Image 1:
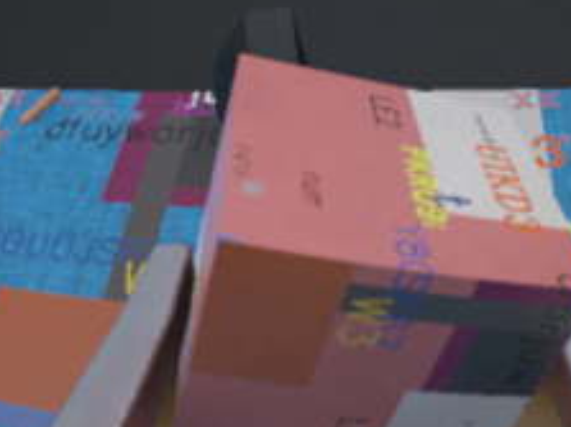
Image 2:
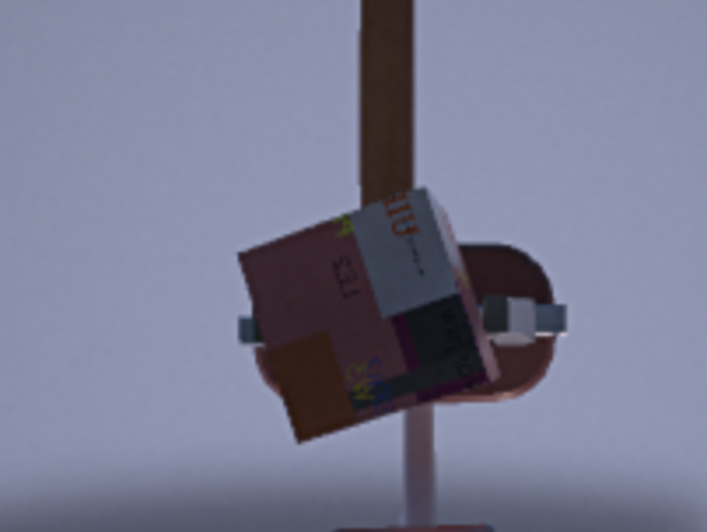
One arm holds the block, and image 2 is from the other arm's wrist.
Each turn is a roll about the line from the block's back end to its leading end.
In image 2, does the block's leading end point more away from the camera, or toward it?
Toward
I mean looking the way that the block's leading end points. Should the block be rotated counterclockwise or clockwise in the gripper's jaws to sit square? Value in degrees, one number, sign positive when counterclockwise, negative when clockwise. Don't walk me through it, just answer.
16
